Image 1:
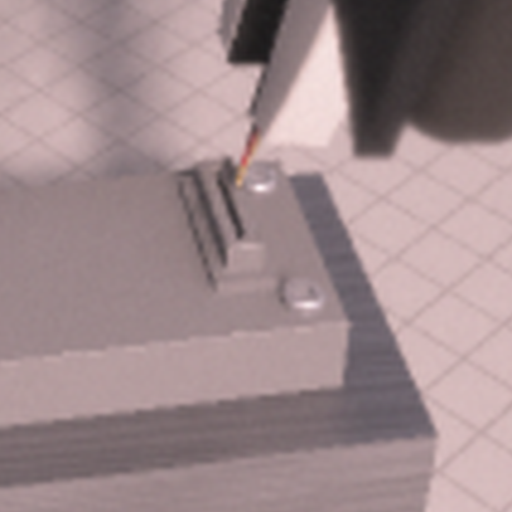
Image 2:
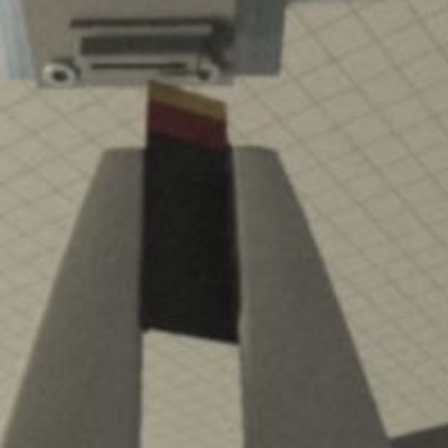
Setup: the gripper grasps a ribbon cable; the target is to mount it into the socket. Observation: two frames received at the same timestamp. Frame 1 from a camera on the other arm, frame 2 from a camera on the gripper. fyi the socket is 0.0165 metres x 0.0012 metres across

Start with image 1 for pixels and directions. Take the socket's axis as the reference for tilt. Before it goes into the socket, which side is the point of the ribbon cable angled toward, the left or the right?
It's angled toward the left.
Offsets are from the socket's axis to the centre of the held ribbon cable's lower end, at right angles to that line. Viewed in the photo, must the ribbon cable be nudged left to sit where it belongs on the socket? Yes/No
Yes
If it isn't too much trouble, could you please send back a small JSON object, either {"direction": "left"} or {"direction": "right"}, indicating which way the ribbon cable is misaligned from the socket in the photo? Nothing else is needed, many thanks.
{"direction": "right"}
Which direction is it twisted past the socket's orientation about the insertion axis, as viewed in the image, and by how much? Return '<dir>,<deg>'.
clockwise,30
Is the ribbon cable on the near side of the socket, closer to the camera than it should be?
No
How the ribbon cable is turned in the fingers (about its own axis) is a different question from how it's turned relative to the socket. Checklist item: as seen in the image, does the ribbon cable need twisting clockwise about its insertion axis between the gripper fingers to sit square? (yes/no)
No
